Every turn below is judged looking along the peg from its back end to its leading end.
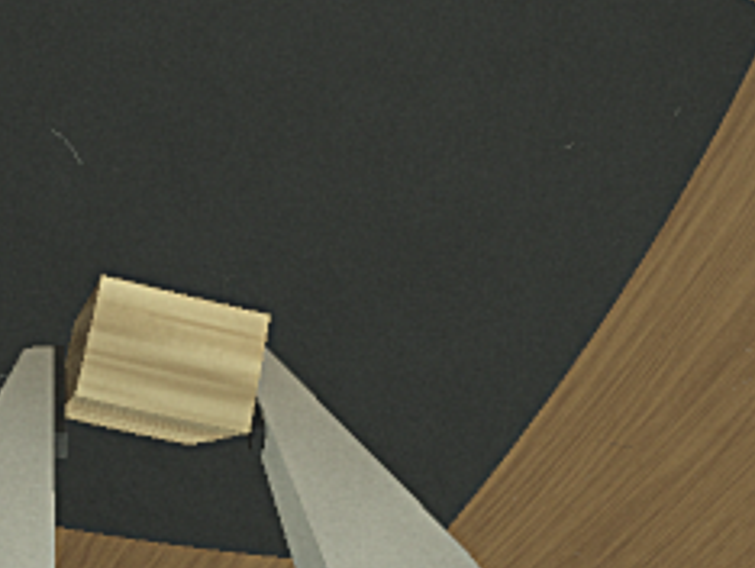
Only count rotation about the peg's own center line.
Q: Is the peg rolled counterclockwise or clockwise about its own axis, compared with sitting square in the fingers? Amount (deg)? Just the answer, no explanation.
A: 13 degrees clockwise
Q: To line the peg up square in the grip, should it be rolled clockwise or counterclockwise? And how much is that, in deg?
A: 13 degrees counterclockwise
